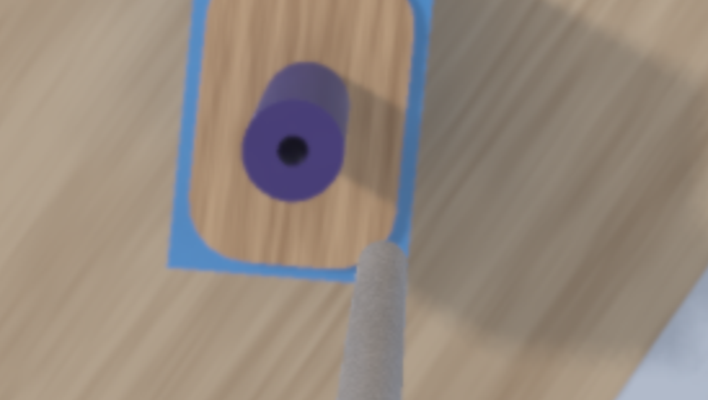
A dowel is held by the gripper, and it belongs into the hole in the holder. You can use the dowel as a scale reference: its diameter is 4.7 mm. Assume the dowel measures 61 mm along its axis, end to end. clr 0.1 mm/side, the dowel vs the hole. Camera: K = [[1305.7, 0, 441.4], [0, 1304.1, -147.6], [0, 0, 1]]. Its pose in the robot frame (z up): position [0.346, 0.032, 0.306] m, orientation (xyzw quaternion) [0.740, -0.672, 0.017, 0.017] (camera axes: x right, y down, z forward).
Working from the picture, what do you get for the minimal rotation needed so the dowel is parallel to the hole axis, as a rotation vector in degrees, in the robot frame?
[2, 1, 0]

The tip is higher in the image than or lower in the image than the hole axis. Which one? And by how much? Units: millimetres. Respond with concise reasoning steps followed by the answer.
Tip at (382, 265), hole at (293, 150)
Gap along the axis ≈ 79.0 mm
Pushed straight in, it lands at (381, 101)
Its miss has a component of 48.3 px up in the image
Scale that way ≈ 6.53 px/mm
Offset = 48.3 / 6.53 = 7.4 mm
Answer: 7.4 mm higher

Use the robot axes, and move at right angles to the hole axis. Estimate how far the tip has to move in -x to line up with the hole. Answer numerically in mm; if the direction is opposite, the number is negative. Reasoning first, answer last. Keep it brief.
Move right ≈ -13.4 mm, along [0.10, -1.00, 0.00]
Move down in the image ≈ 7.4 mm, along [-1.00, -0.10, 0.00]
x: -13.4 × 0.1 + 7.4 × -1.0 = -8.7 mm
Answer: 8.7

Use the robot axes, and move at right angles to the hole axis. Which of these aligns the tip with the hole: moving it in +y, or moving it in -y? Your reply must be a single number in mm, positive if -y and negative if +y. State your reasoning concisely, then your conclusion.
Move right ≈ -13.4 mm, along [0.10, -1.00, 0.00]
Move down in the image ≈ 7.4 mm, along [-1.00, -0.10, 0.00]
y: -13.4 × -1.0 + 7.4 × -0.1 = 12.7 mm
Answer: -12.7

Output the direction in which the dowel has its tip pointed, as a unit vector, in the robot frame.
[0.03, -0.03, -1.00]

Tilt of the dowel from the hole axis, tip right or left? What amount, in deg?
2° right

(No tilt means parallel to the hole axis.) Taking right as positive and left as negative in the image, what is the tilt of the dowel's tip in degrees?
2°

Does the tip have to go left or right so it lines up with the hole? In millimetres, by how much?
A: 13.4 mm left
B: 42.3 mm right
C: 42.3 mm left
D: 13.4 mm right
A

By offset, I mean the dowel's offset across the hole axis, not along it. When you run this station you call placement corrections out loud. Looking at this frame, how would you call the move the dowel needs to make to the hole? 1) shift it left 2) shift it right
1

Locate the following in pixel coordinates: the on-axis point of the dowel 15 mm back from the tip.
(376, 327)

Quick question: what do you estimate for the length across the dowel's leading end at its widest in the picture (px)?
50

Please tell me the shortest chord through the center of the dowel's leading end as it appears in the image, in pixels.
49

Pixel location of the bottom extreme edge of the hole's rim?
(293, 166)

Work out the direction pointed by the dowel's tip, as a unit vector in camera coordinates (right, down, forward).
[-0.01, -0.02, 1.00]

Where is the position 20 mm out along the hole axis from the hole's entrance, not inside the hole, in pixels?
(283, 184)
